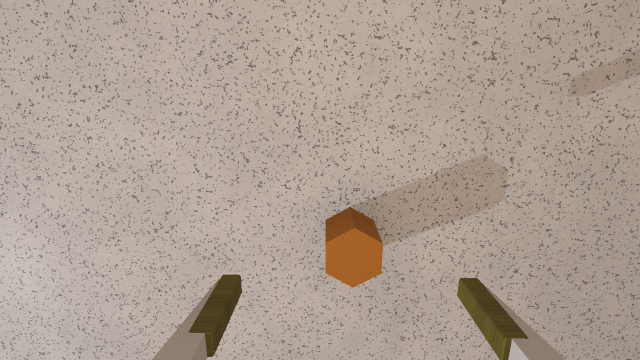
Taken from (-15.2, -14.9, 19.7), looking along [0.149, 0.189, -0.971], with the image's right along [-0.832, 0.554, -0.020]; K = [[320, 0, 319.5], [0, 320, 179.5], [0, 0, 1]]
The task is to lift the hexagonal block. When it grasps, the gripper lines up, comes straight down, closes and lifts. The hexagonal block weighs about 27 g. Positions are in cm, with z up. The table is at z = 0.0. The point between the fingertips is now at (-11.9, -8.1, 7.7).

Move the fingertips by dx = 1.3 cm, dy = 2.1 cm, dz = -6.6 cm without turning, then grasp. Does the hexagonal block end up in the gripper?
No.

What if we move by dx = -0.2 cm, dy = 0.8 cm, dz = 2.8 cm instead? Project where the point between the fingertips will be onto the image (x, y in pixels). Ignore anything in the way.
(372, 345)

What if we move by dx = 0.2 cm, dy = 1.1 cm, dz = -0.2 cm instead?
(359, 303)

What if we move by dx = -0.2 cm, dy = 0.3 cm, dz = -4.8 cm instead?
(349, 239)

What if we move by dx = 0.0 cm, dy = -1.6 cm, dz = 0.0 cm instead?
(327, 256)
